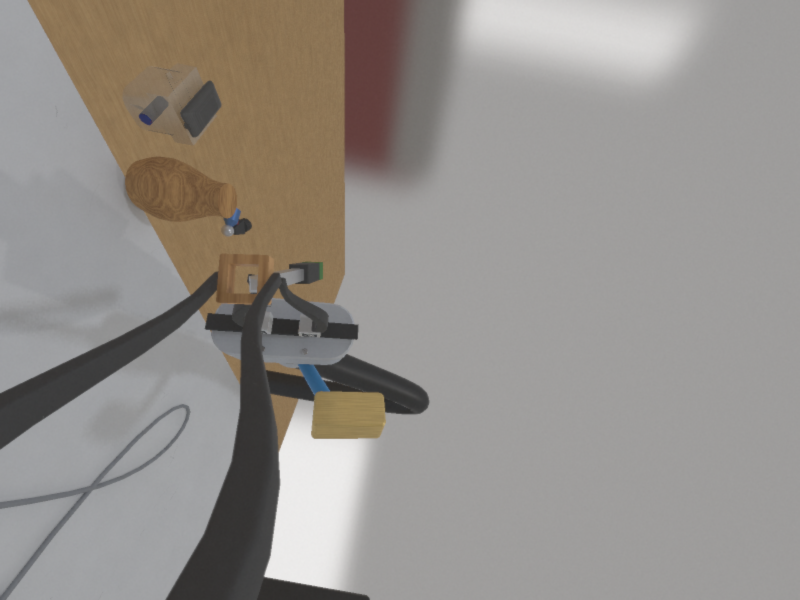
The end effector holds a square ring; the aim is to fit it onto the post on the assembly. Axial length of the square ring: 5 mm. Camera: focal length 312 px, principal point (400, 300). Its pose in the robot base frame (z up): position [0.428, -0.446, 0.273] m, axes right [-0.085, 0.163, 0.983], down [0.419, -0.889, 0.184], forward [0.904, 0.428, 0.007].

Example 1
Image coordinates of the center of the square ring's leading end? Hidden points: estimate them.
(249, 280)

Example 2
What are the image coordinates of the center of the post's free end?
(256, 284)

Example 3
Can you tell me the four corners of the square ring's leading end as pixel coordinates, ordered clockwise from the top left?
(227, 256), (274, 258), (271, 305), (223, 303)

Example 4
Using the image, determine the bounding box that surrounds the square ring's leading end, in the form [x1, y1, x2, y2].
[223, 256, 274, 305]

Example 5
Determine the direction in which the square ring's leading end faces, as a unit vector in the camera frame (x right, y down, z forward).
[-0.01, 0.09, 1.00]

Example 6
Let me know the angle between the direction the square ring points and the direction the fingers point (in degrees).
39 degrees

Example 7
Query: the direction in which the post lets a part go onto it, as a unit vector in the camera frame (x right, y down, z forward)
[-0.01, -0.16, 0.99]

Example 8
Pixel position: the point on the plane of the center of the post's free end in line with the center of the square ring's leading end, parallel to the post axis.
(272, 275)

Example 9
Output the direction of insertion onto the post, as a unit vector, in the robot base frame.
[0.83, 0.56, -0.03]

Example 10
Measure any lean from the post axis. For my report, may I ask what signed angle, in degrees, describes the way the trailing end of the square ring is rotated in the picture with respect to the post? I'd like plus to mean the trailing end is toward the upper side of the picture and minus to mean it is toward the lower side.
+14°

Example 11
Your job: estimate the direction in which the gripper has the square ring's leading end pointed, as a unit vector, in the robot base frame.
[0.94, 0.35, 0.01]

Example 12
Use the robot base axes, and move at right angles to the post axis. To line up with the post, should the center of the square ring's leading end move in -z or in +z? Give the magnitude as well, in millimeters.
-z, 6.6 mm

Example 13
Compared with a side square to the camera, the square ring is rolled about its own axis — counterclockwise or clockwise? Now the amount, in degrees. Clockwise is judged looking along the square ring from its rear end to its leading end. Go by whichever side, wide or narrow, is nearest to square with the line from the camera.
counterclockwise, 16 degrees

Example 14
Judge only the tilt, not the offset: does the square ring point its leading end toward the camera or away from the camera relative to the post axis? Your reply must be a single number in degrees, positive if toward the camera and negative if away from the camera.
-3

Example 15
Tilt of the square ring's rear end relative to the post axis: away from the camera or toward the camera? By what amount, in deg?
toward, 3 degrees

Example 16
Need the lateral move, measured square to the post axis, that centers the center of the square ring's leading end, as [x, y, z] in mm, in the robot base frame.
[2.8, -4.5, -6.6]

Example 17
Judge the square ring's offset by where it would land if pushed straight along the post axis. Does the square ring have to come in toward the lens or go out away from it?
out

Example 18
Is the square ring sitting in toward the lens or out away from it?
in

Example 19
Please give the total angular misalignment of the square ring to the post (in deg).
14 degrees
